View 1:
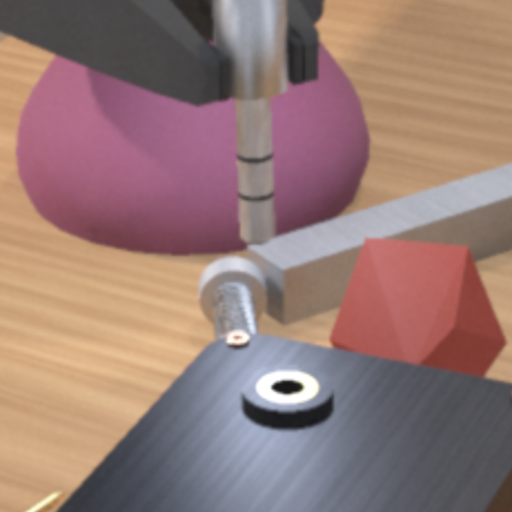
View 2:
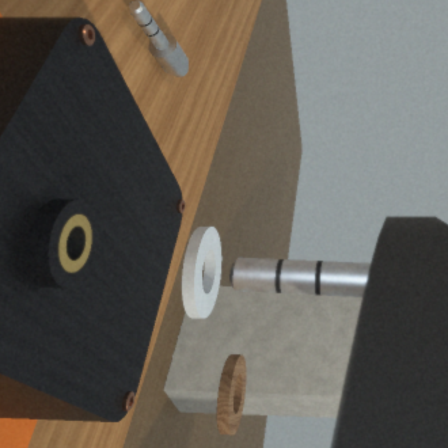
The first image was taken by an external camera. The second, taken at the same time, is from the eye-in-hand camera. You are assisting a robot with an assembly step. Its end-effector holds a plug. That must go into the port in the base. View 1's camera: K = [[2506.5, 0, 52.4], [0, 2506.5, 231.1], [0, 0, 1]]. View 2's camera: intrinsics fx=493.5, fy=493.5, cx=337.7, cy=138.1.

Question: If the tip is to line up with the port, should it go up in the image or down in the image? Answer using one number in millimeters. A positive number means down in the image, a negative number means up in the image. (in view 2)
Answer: -5
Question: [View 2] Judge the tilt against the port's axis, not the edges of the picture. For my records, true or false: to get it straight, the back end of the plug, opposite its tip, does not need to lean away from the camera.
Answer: False
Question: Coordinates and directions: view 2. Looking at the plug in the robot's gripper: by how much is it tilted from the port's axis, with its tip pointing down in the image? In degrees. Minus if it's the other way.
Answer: -1.2
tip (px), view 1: x=257, y=239
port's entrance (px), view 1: x=287, y=387
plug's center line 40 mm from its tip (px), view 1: x=250, y=33
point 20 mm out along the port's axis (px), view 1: x=286, y=293
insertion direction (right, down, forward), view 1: [0.05, 0.90, 0.44]
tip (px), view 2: x=233, y=273
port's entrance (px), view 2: x=76, y=243
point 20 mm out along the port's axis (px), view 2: x=175, y=245
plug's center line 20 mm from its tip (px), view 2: x=335, y=278
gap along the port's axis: 32 mm
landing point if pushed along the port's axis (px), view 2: x=74, y=270
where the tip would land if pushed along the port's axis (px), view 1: x=259, y=390
